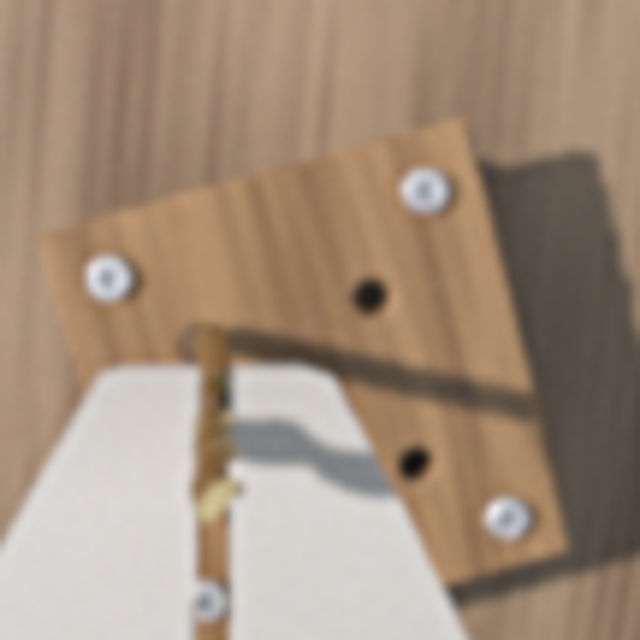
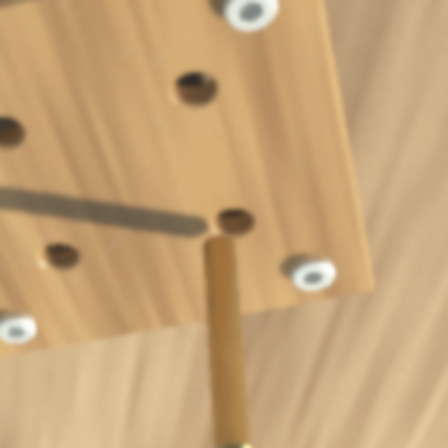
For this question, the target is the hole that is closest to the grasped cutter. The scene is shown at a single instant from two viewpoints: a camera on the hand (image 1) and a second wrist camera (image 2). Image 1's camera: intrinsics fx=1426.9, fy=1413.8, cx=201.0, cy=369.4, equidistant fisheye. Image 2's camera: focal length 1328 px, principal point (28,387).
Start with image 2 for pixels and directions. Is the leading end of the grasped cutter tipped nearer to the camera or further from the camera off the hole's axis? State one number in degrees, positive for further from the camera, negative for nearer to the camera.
0
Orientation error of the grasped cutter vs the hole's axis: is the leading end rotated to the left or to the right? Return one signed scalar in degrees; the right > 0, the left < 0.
0
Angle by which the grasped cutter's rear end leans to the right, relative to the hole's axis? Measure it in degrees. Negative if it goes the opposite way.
0
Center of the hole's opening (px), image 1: (198,345)
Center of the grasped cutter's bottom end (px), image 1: (212,338)
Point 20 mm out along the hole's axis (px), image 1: (195,390)
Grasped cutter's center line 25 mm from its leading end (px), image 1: (214,395)
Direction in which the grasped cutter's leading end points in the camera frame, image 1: [0.00, -0.20, 0.98]
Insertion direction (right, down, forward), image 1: [0.01, -0.20, 0.98]
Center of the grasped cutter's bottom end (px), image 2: (218,243)
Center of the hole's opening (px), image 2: (232,223)
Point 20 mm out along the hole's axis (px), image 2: (247,397)
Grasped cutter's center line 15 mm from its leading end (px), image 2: (227,372)
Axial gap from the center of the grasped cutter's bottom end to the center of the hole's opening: 1.6 mm
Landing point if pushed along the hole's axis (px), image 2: (217,230)
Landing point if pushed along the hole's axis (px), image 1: (212,335)
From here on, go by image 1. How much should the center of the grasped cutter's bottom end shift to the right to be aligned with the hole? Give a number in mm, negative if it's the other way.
-1.3
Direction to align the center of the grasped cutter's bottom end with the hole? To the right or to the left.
Left
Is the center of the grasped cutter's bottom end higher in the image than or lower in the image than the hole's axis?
Higher
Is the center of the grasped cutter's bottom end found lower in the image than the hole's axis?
No
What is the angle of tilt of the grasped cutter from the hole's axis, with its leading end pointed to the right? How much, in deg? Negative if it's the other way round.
0
